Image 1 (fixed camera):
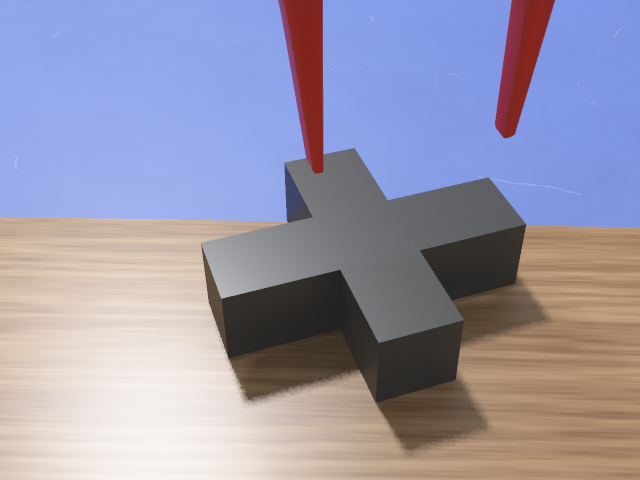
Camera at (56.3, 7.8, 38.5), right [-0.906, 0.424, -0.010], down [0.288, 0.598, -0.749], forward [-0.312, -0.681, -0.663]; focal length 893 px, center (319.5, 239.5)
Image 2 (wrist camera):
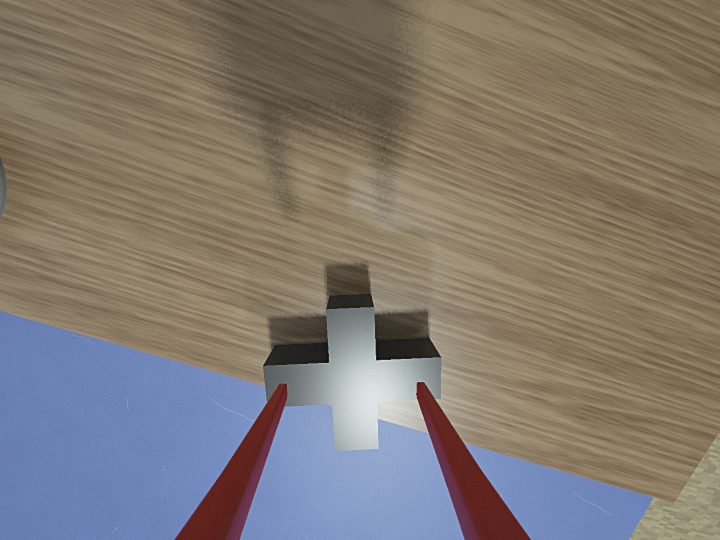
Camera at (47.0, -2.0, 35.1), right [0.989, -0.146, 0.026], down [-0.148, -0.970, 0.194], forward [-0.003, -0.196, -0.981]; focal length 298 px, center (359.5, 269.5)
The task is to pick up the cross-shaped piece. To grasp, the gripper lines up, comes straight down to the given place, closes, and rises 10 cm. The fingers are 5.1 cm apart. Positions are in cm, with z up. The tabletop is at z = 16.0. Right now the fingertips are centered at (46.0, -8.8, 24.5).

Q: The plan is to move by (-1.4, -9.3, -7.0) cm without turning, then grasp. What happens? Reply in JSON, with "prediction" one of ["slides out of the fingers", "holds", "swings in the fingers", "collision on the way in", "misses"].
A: {"prediction": "misses"}
